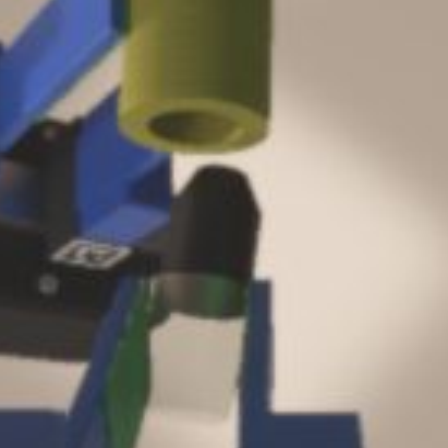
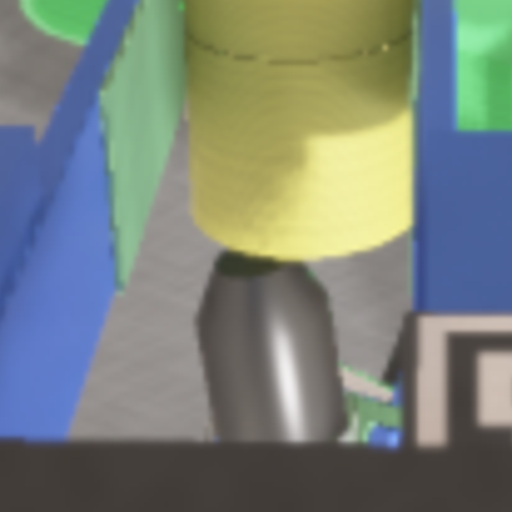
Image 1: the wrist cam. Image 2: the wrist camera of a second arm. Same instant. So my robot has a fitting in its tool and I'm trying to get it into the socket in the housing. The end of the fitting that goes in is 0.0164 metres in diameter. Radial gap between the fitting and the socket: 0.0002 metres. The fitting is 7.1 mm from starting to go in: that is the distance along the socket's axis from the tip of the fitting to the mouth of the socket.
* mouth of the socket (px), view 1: (194, 128)
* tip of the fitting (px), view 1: (222, 174)
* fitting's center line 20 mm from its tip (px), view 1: (206, 281)
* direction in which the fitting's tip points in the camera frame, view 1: [0.12, -0.94, 0.31]
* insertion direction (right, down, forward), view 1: [0.02, -0.97, 0.25]
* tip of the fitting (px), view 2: (254, 258)
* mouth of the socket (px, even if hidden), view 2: (306, 202)
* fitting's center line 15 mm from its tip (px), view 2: (272, 370)
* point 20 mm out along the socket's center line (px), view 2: (309, 355)
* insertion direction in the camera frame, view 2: [0.00, -0.97, -0.25]
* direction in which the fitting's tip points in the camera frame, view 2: [-0.12, -0.96, -0.24]
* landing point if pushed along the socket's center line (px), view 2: (252, 203)
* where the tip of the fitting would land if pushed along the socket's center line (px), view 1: (223, 137)
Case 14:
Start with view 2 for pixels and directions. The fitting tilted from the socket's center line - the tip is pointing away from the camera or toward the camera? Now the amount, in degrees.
away, 1°
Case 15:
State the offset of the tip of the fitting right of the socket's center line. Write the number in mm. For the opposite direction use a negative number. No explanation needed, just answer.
-6.3
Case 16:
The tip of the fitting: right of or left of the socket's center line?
left
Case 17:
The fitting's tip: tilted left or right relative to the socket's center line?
left
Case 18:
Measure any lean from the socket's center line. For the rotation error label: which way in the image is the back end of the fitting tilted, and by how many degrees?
Right, 7°
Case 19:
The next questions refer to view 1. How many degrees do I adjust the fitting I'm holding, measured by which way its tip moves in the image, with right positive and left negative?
-6°
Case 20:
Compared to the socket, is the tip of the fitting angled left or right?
Right.
